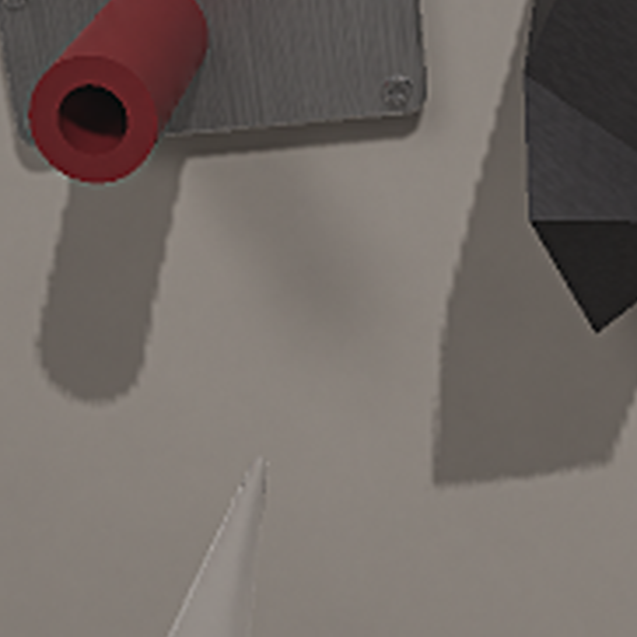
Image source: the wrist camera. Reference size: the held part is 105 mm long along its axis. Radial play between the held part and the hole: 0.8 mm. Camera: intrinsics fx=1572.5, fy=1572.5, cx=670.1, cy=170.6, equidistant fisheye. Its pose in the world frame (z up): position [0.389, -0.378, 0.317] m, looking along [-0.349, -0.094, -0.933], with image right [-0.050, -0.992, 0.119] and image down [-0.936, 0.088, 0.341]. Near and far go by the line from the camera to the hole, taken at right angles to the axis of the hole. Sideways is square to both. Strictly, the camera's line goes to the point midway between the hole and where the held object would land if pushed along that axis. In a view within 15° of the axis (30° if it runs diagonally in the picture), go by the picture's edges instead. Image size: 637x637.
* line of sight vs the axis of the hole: 23 degrees
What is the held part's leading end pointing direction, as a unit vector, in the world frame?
[-0.02, -0.03, -1.00]
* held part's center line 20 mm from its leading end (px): [234, 551]
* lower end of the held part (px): [260, 463]
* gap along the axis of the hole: 71 mm
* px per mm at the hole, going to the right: 6.1
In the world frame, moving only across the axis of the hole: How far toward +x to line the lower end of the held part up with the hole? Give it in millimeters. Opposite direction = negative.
+24
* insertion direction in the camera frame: [-0.12, -0.34, 0.93]
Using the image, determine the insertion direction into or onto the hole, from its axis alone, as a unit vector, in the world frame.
[0.00, 0.00, -1.00]
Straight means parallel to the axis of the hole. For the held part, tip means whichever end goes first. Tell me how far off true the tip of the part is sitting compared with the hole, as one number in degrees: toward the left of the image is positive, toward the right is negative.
-2°
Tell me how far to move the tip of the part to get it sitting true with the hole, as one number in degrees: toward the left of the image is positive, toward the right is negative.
2°
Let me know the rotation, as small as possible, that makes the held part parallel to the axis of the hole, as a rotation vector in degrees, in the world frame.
[2, -1, 0]
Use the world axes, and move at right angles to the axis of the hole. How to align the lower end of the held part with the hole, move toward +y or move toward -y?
+y
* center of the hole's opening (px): [92, 120]
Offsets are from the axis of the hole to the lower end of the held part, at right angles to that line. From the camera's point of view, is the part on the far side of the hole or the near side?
The far side
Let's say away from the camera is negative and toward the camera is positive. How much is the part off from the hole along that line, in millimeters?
-3 mm
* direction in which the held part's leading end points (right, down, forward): [-0.09, -0.32, 0.94]
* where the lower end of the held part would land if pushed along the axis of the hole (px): [312, 239]
